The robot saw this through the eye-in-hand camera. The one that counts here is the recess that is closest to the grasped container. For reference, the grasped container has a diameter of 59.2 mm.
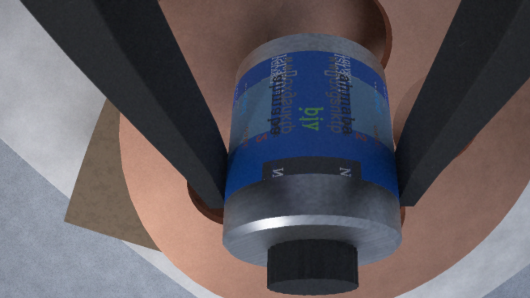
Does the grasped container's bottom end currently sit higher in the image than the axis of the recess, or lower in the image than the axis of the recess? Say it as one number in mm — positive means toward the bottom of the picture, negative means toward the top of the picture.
8
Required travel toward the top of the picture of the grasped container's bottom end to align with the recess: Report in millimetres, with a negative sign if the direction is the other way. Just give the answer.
8
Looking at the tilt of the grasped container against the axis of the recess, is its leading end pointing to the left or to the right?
Right
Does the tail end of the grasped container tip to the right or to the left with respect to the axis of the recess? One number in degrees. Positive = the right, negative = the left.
-13.0
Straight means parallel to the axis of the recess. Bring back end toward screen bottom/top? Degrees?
Toward screen top, 32.5°
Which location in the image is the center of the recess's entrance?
(332, 45)
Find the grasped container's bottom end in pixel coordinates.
(310, 81)
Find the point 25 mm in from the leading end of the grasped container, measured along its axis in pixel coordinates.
(311, 134)
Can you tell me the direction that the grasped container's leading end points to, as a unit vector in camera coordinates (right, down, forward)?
[-0.01, -0.95, 0.31]
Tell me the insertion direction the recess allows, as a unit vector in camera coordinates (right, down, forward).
[-0.28, -0.61, 0.74]
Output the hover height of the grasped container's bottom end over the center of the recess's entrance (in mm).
26
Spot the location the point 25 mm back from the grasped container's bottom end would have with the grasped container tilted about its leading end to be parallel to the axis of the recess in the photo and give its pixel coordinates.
(330, 103)
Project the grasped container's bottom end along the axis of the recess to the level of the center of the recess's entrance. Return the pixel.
(295, 64)
